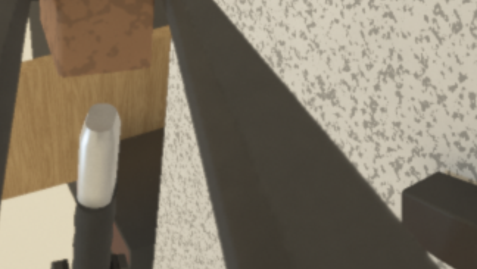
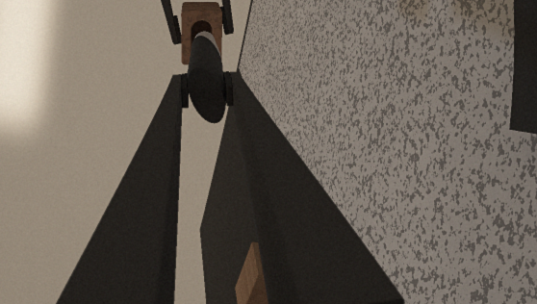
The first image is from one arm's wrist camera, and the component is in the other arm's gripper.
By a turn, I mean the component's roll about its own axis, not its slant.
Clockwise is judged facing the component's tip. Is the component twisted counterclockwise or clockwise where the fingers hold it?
Clockwise
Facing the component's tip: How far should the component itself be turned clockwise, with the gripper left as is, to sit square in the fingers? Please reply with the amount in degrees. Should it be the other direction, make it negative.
-19
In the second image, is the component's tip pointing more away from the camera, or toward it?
Away
